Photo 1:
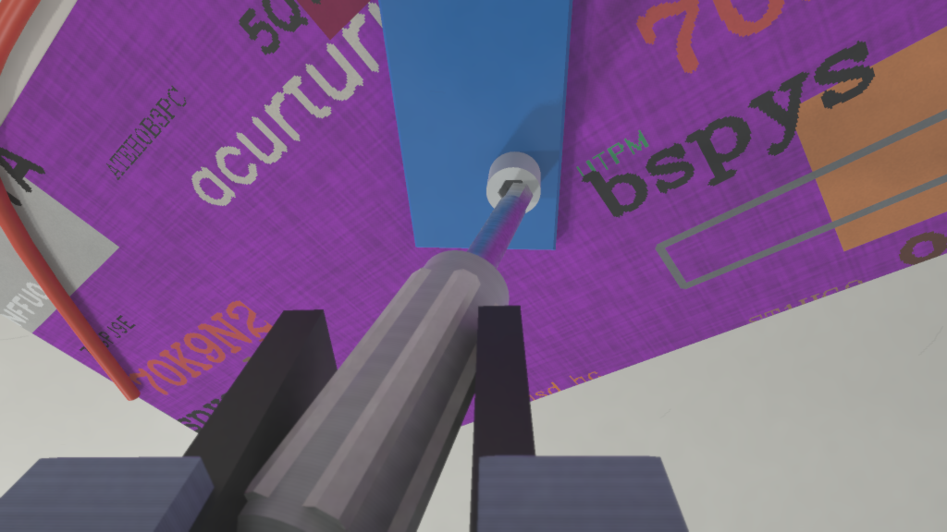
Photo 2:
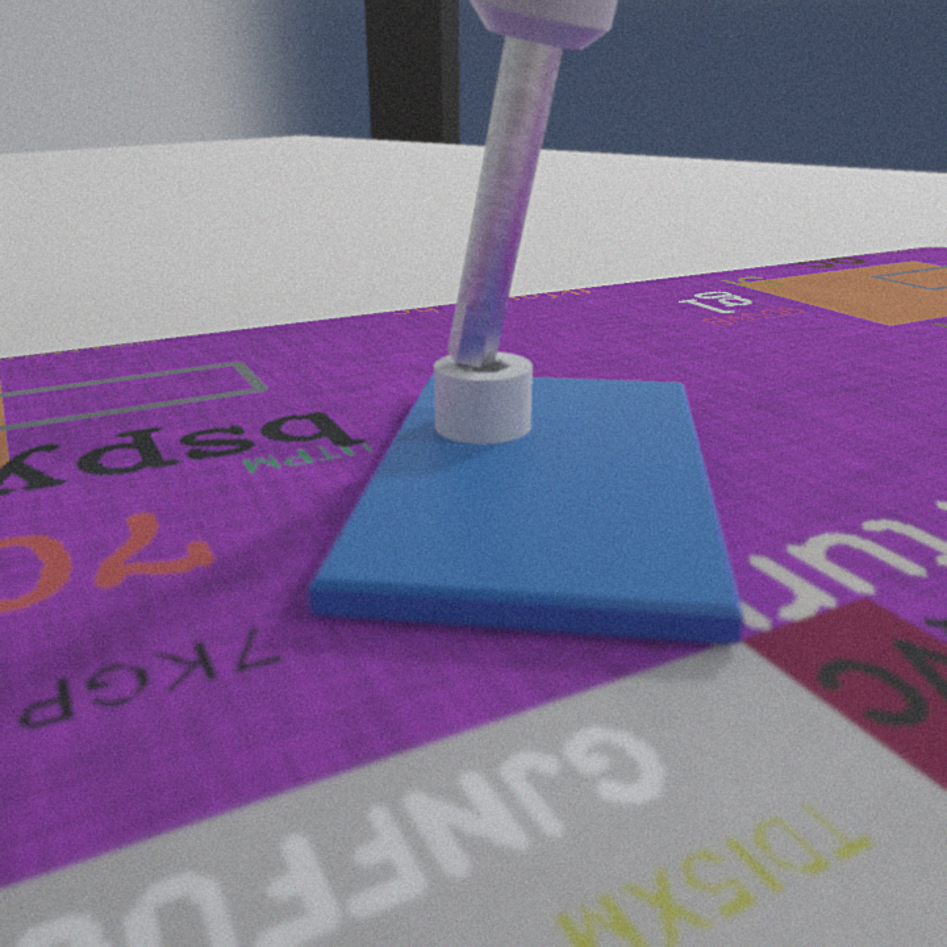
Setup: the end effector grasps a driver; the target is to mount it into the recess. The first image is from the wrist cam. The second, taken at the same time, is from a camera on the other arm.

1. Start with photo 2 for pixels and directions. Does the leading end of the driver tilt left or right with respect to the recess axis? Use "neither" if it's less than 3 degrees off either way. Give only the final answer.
Left
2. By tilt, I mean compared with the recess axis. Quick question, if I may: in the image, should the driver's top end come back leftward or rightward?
It should come back 10.8° leftward.
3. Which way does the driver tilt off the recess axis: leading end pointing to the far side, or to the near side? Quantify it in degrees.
6.7 degrees to the far side
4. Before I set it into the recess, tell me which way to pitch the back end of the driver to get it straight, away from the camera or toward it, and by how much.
Away from the camera by 6.7°
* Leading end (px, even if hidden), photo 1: (520, 193)
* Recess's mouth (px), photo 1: (513, 192)
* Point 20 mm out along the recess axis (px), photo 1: (510, 230)
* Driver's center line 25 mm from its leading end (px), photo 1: (496, 234)
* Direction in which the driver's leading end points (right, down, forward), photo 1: [0.32, -0.52, 0.79]
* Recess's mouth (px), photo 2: (483, 365)
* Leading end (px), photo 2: (470, 359)
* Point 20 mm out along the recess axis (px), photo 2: (483, 236)
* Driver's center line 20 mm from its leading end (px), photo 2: (495, 236)
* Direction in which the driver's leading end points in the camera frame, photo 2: [-0.18, 0.84, 0.50]
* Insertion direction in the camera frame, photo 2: [0.01, 0.91, 0.41]
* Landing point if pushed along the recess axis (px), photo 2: (470, 364)
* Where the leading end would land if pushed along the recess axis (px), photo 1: (520, 192)
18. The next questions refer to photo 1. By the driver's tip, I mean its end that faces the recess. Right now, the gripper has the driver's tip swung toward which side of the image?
Right
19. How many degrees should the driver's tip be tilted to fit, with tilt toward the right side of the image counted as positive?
-11.9°
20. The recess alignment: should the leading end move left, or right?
Left
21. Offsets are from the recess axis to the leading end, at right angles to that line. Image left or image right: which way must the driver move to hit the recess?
Image left
